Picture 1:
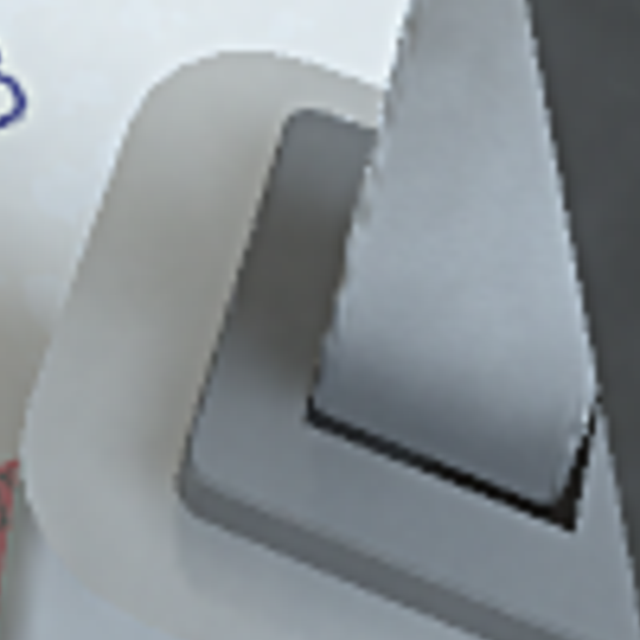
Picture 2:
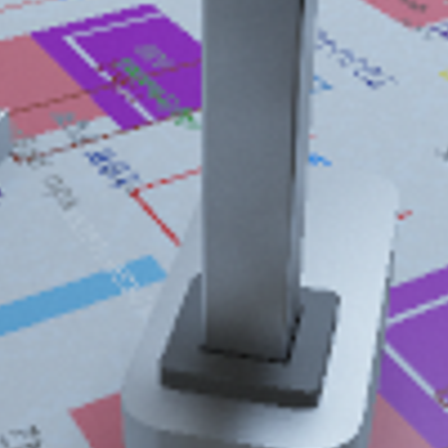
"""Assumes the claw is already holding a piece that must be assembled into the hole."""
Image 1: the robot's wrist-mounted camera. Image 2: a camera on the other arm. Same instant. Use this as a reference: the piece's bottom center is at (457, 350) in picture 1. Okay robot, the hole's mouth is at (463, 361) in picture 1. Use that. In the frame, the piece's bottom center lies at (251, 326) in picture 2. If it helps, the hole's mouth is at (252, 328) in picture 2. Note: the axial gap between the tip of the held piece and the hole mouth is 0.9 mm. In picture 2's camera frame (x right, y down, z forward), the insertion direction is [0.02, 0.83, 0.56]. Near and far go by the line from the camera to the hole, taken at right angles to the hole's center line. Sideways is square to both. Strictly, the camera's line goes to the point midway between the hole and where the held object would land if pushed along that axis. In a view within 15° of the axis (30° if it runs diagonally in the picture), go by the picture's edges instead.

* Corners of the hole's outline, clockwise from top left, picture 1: (362, 204), (619, 301), (574, 533), (301, 422)
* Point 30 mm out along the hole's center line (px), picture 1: (553, 74)
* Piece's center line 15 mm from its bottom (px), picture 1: (497, 216)
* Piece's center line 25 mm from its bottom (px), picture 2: (255, 213)
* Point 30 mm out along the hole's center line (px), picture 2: (254, 190)
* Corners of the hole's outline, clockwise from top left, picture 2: (218, 294), (303, 306), (289, 364), (198, 351)
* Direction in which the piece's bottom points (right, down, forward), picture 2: [0.01, 0.82, 0.57]
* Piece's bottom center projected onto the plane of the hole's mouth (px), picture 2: (251, 330)
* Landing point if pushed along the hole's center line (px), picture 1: (455, 357)
